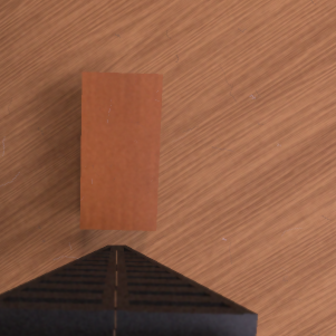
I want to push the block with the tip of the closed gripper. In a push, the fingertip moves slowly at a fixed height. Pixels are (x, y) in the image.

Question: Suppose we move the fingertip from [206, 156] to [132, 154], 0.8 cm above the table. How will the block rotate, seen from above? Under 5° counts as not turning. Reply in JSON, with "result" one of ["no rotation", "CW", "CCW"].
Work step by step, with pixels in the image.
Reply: In the image, it goes mostly left.
The center of mass is at [120, 154].
The push's line passes through the center of mass.
Pushing left, through the center of mass, slides it with almost no turn.
Answer: {"result": "no rotation"}
